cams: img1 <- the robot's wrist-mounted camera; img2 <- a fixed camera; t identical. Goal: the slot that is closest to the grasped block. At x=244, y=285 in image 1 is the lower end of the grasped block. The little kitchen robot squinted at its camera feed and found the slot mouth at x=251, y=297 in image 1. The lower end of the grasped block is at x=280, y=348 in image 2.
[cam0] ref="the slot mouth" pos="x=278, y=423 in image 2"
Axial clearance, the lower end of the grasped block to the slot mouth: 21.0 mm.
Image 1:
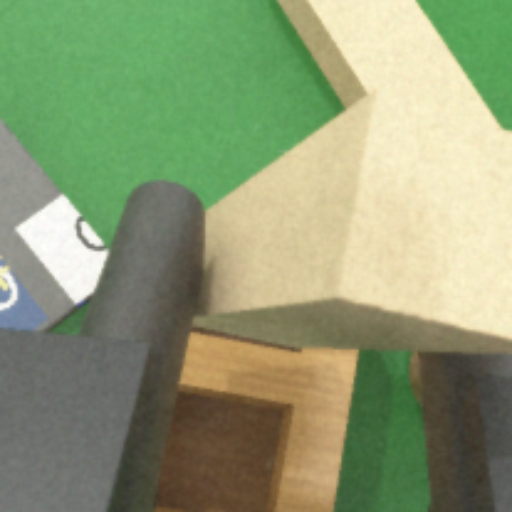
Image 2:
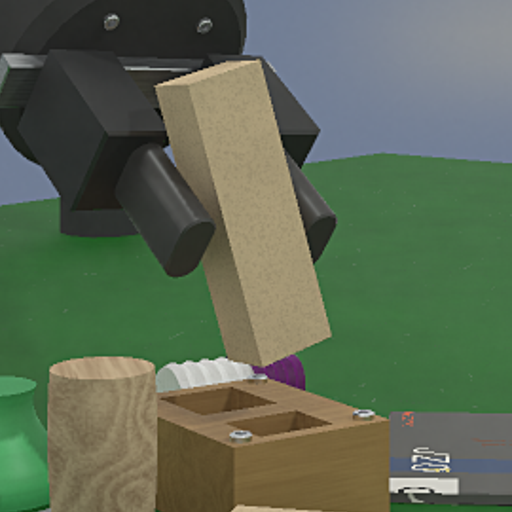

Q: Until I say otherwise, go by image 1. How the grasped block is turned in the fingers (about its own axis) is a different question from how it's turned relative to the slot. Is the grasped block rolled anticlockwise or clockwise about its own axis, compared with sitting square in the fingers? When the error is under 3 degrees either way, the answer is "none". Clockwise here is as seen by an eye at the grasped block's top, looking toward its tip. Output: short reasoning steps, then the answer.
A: Across its tip, its midline runs from x=233, y=334 to x=254, y=236
Square in the fingers, that would run from x=238, y=335 to x=249, y=235
So it's rolled about 6° clockwise
Answer: clockwise
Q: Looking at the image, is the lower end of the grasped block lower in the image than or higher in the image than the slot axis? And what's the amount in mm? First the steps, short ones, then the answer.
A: Tip at x=244, y=285, slot at x=251, y=297
Gap along the axis ≈ 21.0 mm
Pushed straight in, it lands at x=241, y=304
Its miss has a component of 7.5 px toward the bottom of the picture
Scale that way ≈ 4.69 px/mm
Offset = 7.5 / 4.69 = 1.6 mm
Answer: 1.6 mm lower
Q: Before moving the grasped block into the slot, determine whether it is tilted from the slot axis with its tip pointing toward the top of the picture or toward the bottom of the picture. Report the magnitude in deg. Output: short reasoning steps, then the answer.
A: Tip at x=244, y=285
50 mm back along its center line: x=346, y=259
If it were straight, that would be at x=257, y=207
The difference has a component of 46.5 px toward the bottom of the picture
At about 7.69 px/mm, that's 46.5 / 7.69 = 6.0 mm
Its top leans asin(6.0 / 50) = 7° that way, so its tip points toward the top of the picture
Answer: 7 degrees up
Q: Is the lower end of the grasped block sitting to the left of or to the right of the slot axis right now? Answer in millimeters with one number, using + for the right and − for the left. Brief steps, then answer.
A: Tip at x=244, y=285, slot at x=251, y=297
Gap along the axis ≈ 21.0 mm
Pushed straight in, it lands at x=241, y=304
Its miss has a component of 9.7 px to the left
Scale that way ≈ 4.77 px/mm
Offset = 9.7 / 4.77 = 2.0 mm
Answer: -2.0
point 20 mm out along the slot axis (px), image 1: x=255, y=277
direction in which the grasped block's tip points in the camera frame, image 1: [-0.33, 0.13, 0.94]
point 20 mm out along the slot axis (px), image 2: x=278, y=354
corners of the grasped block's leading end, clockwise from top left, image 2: x=228, y=360, x=296, y=330, x=331, y=336, x=263, y=367
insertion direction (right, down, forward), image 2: [0.00, 1.00, 0.06]
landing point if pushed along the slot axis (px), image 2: x=280, y=421
